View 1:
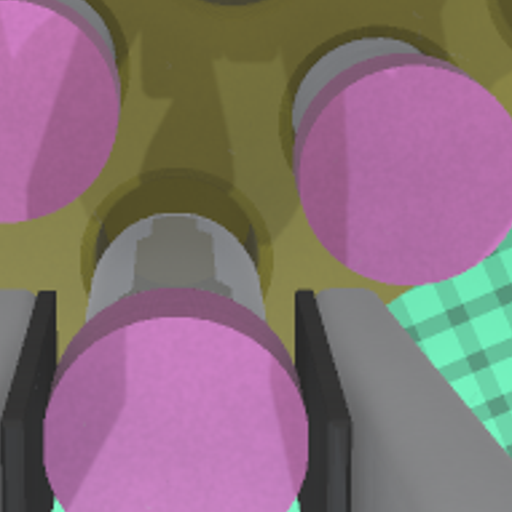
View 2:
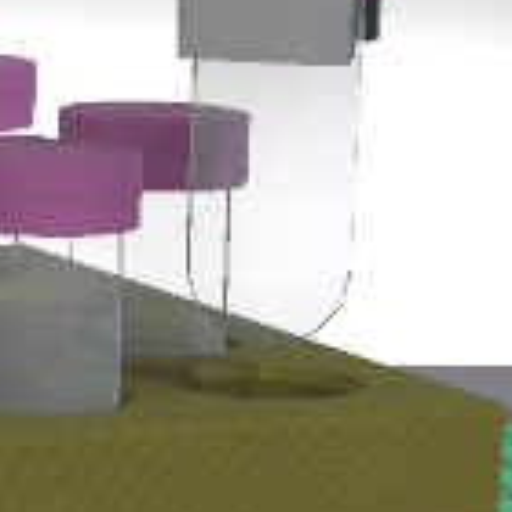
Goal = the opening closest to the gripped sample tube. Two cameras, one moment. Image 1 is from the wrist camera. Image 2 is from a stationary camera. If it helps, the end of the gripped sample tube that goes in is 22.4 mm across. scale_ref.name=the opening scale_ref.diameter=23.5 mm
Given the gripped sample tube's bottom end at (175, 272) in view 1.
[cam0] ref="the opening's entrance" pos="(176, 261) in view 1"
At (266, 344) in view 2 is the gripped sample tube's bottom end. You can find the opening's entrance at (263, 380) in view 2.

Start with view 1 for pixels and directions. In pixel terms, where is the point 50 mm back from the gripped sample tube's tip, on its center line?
(176, 414)
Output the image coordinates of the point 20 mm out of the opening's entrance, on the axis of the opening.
(176, 306)
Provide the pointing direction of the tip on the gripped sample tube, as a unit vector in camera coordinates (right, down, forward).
[0.00, -0.17, 0.99]
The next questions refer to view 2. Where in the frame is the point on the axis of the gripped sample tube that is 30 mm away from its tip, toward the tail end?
(275, 121)
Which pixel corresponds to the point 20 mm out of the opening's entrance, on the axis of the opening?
(269, 233)
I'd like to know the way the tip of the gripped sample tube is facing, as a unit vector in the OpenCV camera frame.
[-0.03, 0.97, 0.23]
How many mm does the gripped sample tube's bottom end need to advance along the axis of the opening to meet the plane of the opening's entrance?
4.9 mm
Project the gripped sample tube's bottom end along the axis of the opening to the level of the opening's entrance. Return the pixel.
(264, 380)
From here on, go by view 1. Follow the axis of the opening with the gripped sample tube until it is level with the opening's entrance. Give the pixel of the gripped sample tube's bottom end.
(175, 262)
